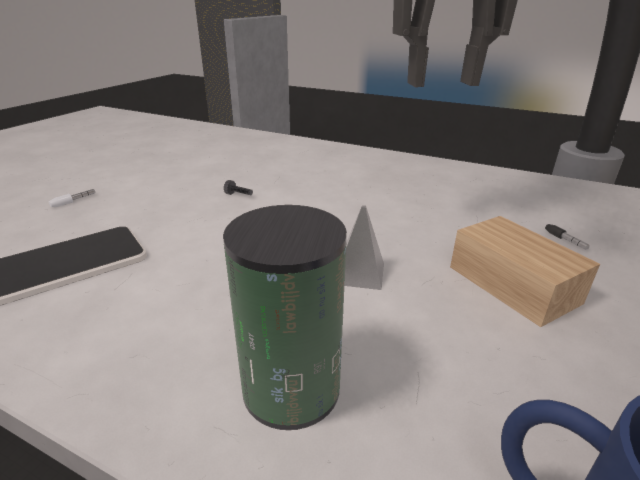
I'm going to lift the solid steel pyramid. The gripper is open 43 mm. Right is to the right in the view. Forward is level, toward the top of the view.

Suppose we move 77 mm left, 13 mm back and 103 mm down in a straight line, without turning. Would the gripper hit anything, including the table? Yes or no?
No
